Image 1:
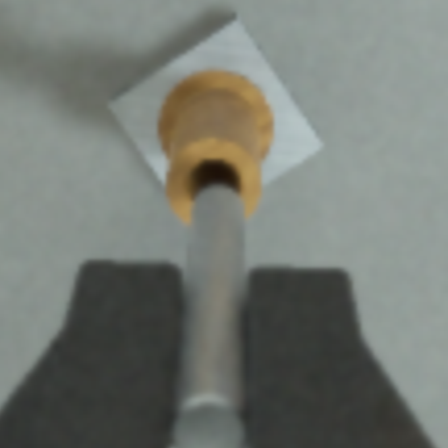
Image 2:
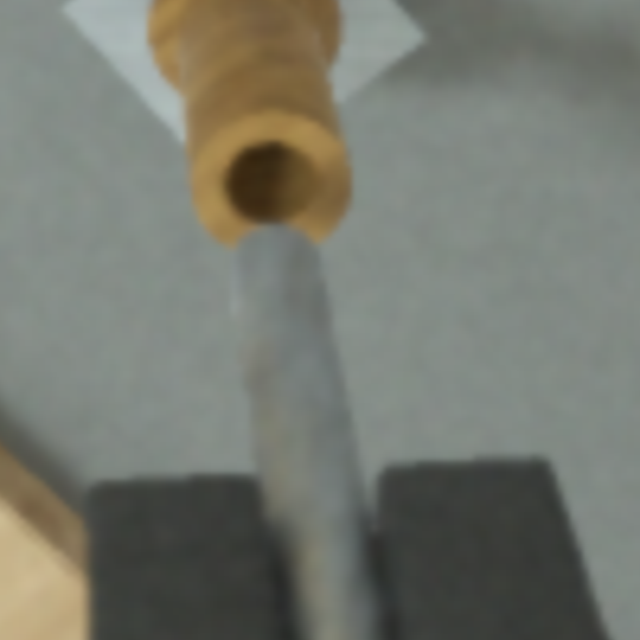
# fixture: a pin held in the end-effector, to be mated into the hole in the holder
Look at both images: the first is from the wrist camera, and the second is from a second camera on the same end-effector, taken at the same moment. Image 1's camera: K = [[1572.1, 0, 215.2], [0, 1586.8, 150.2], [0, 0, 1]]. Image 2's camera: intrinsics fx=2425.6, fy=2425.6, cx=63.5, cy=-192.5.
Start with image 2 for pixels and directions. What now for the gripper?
Move the pin 0.6 mm right. Then slide it straight in.
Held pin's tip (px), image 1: (218, 211)
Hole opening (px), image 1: (213, 185)
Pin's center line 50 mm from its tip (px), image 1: (209, 413)
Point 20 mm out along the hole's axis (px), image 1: (210, 245)
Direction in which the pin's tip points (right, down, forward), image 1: [0.01, -0.26, 0.97]
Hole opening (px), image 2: (271, 186)
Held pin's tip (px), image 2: (274, 262)
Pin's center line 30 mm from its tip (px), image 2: (325, 570)
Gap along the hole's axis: 9.5 mm
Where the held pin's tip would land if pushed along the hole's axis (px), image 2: (262, 188)
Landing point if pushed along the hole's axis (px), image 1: (219, 184)
